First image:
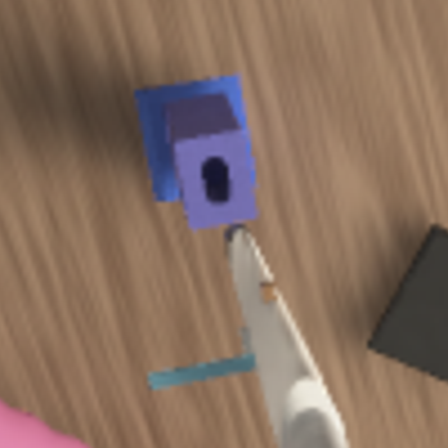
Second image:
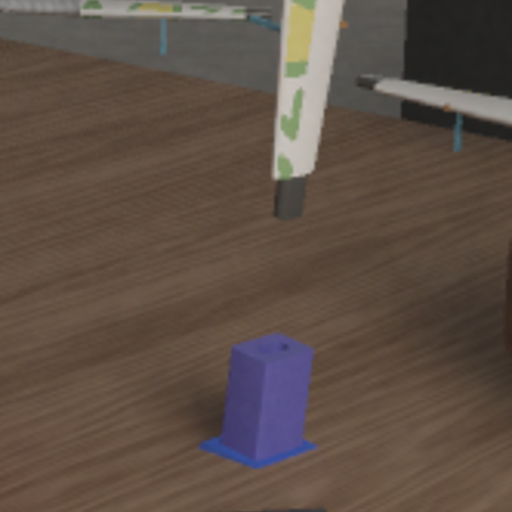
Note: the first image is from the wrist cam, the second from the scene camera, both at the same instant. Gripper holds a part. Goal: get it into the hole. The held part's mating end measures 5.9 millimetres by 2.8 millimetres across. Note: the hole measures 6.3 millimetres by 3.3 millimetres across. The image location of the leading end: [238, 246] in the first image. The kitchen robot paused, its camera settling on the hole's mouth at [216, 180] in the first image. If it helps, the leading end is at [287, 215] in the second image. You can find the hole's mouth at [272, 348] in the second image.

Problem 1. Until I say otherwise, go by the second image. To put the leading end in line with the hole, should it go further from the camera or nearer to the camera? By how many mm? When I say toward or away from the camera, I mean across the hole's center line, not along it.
0.1 mm nearer
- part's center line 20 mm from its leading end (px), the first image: [263, 315]
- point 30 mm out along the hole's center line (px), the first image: [247, 267]
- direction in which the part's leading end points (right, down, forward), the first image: [-0.19, -0.41, 0.89]
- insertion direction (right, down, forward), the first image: [-0.19, -0.41, 0.89]
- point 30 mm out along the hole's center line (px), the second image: [293, 177]
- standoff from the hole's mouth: 23.4 mm
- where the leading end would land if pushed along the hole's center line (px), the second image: [271, 347]
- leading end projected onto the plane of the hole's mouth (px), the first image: [215, 181]
